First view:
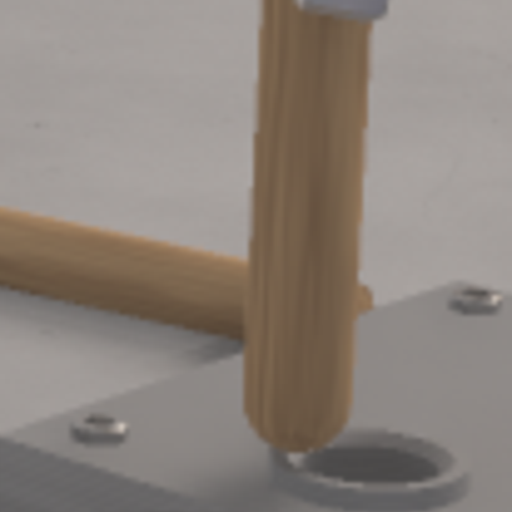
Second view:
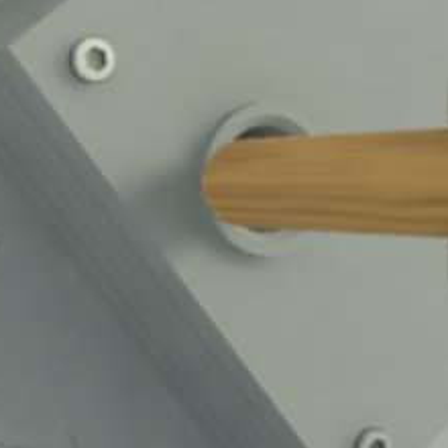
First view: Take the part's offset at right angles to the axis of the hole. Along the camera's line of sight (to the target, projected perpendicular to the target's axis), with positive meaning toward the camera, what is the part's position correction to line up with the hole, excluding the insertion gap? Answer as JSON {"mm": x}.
{"mm": -1.8}

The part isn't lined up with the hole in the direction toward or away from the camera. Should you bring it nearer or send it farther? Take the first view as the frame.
Farther

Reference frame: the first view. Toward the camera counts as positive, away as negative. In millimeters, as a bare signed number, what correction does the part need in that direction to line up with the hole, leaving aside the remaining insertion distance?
-1.8

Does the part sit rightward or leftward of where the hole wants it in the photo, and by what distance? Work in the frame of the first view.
Leftward, 5.5 mm
